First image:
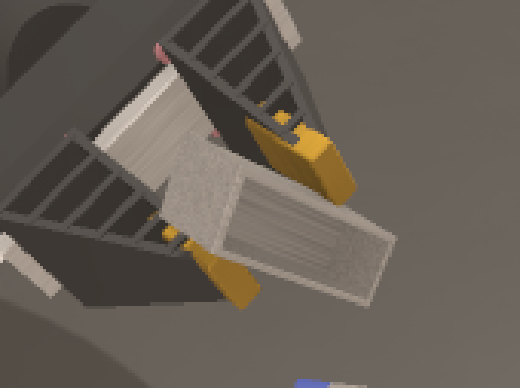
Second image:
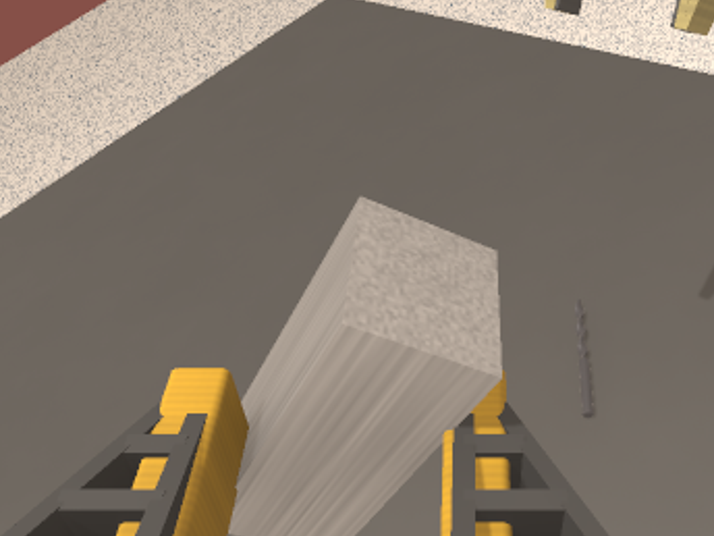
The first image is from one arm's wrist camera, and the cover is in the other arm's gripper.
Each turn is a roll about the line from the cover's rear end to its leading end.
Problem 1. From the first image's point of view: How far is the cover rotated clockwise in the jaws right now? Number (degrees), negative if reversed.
-29
